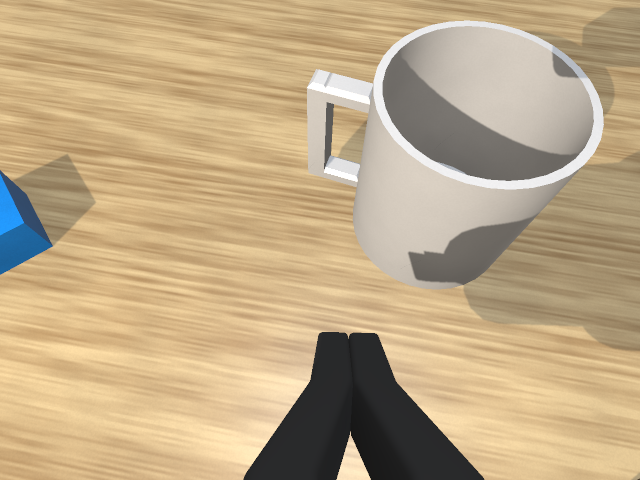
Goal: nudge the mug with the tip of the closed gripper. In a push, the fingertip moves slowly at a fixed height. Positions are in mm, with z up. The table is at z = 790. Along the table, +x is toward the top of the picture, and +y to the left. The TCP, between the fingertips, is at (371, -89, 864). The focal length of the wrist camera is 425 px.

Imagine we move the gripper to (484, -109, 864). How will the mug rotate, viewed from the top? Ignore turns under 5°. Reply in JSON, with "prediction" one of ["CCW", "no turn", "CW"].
{"prediction": "CW"}

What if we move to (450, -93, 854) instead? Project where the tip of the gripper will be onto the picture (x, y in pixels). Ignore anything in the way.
(349, 176)

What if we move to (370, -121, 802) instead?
(409, 390)

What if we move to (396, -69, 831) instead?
(291, 315)

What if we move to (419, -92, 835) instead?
(347, 261)

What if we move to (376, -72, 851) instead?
(297, 352)

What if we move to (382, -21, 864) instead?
(139, 326)

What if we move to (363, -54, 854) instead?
(241, 390)

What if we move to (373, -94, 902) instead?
(380, 320)
